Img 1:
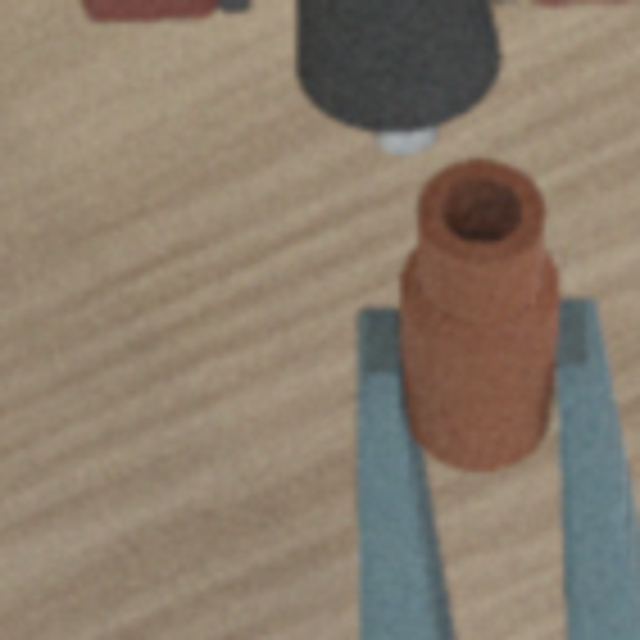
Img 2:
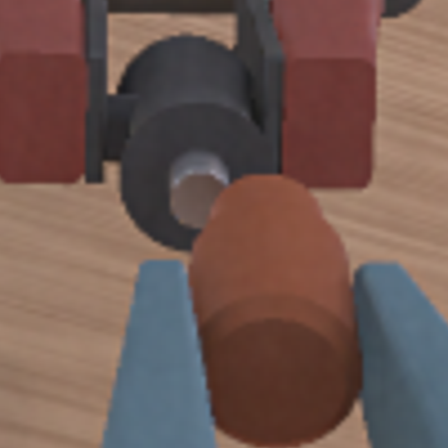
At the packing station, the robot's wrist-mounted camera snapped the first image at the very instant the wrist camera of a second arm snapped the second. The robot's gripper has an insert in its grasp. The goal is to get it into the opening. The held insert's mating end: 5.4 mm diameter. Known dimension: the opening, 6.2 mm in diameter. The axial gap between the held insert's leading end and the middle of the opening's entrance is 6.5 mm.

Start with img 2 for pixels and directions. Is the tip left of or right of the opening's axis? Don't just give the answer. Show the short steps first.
Tip at (201, 200), opening at (266, 227)
Gap along the axis ≈ 6.5 mm
Pushed straight in, it lands at (200, 235)
Its miss has a component of 66.1 px left
Scale that way ≈ 12.04 px/mm
Offset = 66.1 / 12.04 = 5.5 mm
Answer: left
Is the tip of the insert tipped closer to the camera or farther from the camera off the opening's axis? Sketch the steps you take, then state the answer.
Tip at (201, 200)
20 mm back along its center line: (189, 124)
If it were straight, that would be at (202, 107)
The difference has a component of 16.0 px farther from the camera
At about 9.58 px/mm, that's 16.0 / 9.58 = 1.7 mm
Its tail end leans asin(1.7 / 20) = 5° that way, so its tip points closer to the camera
Answer: closer
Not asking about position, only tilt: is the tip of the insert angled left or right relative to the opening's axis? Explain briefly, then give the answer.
Tip at (201, 200)
20 mm back along its center line: (189, 124)
If it were straight, that would be at (202, 107)
The difference has a component of 13.2 px left
At about 10.38 px/mm, that's 13.2 / 10.38 = 1.3 mm
Its tail end leans asin(1.3 / 20) = 4° that way, so its tip points right
Answer: right
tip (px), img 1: (405, 127)
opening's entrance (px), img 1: (481, 210)
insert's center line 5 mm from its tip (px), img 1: (399, 64)
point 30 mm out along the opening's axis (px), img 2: (258, 85)
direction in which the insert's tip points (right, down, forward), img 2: [-0.02, 0.18, -0.98]
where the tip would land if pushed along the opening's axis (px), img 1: (408, 198)
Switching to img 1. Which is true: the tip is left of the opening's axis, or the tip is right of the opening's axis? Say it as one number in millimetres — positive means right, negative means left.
-5.4
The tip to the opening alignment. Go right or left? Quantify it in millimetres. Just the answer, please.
5.4 mm right
